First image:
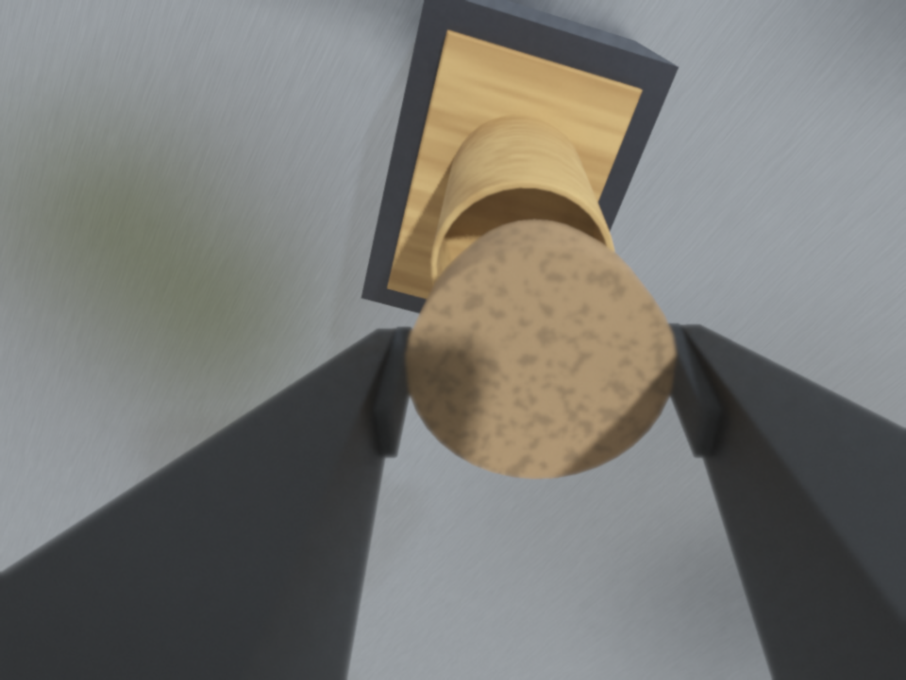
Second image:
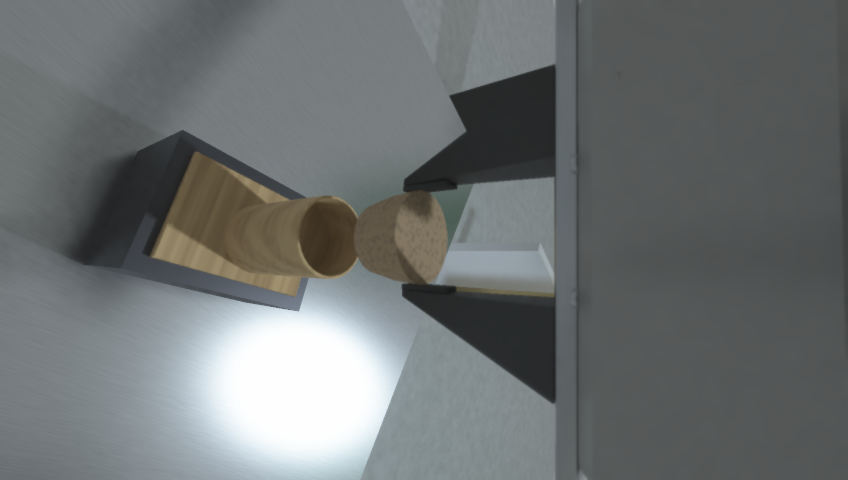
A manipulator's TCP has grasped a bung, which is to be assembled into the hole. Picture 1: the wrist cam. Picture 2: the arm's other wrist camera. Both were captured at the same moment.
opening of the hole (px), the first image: [522, 271]
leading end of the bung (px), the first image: [532, 303]
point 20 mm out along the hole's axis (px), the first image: [525, 321]
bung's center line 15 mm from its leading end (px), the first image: [536, 348]
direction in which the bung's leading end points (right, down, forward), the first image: [0.06, -0.48, 0.88]
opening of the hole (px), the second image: [332, 237]
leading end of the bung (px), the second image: [378, 238]
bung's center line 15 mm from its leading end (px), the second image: [408, 238]
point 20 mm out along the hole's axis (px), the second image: [366, 236]
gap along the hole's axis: 22 mm
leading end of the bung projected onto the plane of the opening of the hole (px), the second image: [341, 239]
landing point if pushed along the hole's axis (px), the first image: [527, 249]
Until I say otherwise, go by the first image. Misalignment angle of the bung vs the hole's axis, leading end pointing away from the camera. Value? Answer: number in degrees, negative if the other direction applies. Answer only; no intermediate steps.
3
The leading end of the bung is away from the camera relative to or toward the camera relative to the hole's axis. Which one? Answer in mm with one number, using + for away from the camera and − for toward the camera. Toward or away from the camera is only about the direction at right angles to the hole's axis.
-5
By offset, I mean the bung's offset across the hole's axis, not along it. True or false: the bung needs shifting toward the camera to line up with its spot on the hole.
False
